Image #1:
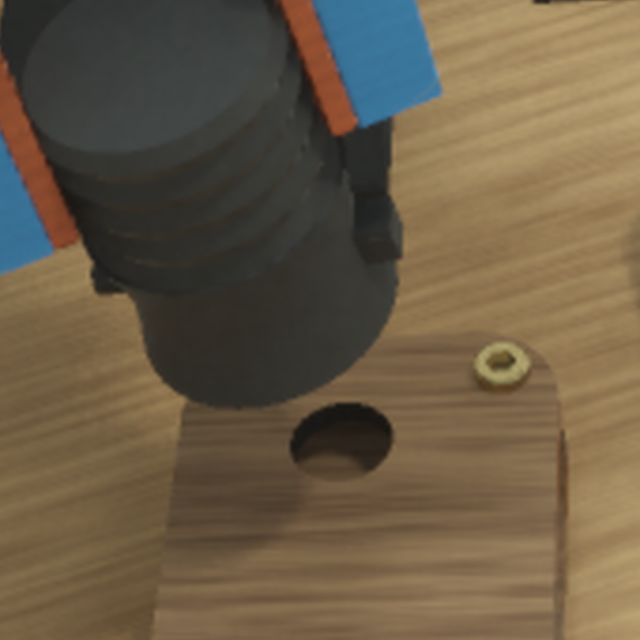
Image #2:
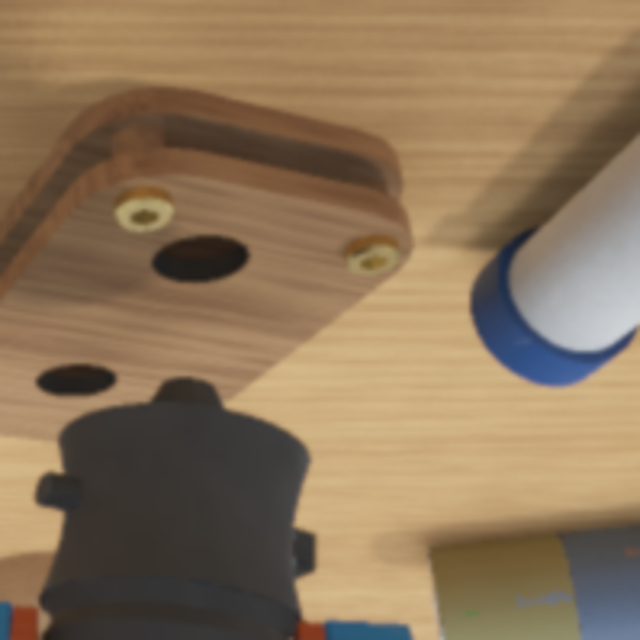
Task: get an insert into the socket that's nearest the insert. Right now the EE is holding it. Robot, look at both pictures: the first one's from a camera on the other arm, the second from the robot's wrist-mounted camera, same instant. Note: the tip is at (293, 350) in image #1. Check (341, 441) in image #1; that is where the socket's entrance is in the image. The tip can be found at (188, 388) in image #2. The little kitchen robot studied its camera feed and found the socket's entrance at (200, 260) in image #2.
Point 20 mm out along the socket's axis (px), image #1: (305, 294)
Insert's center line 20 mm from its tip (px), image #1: (219, 202)
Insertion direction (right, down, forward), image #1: [0.07, 0.60, 0.80]
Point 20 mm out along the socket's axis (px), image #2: (217, 446)
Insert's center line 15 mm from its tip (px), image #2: (176, 538)
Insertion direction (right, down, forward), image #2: [-0.04, -0.91, 0.42]
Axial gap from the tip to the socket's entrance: 13.9 mm
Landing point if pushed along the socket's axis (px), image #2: (177, 261)
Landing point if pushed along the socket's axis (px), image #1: (318, 450)

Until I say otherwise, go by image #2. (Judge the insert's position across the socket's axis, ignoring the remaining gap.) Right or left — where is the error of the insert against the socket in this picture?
Left

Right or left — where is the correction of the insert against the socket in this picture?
Right

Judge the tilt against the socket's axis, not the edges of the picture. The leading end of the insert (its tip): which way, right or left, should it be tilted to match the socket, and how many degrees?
Left, 8.5°

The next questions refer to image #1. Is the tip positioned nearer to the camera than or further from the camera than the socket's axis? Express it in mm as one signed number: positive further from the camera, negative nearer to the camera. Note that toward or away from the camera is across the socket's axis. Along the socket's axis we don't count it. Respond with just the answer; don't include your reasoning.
-0.4

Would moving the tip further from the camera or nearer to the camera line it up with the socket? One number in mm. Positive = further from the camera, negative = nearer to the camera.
0.4
